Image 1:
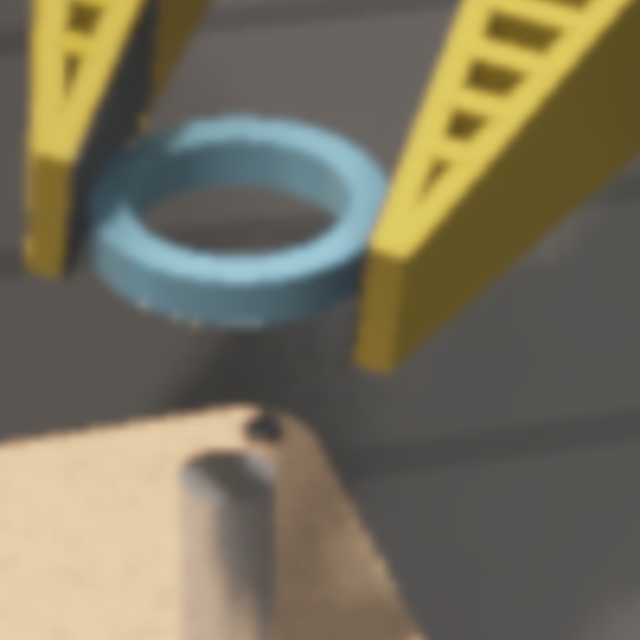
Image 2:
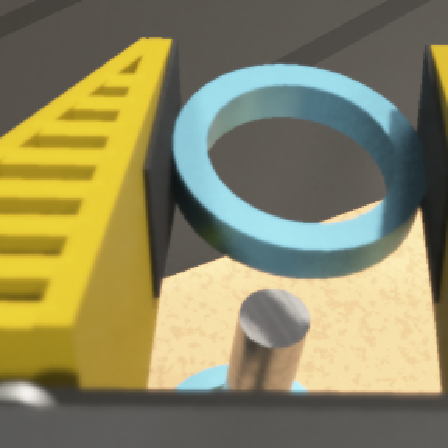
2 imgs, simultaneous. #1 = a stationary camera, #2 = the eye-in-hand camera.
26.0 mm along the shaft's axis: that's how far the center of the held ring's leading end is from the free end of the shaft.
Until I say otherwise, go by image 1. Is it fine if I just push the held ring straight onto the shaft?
Yes. It's lined up and straight, so slide it straight on.

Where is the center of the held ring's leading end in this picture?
[239, 245]

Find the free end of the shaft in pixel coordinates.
[225, 474]

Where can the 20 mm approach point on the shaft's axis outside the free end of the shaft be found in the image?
[224, 299]

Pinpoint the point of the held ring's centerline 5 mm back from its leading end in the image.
[239, 199]

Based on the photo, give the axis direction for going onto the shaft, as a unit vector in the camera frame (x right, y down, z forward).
[-0.02, 0.78, 0.62]

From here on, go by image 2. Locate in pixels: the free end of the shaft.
[274, 317]

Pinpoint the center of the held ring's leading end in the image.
[295, 182]

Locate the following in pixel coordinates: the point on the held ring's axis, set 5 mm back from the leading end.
[302, 150]

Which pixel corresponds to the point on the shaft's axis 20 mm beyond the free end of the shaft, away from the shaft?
[299, 216]

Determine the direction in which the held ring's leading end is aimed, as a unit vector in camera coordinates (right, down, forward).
[-0.18, 0.67, 0.72]

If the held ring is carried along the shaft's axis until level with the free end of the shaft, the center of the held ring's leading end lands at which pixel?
[264, 318]

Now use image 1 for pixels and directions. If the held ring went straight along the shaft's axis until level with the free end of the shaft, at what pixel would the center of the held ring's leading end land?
[241, 474]
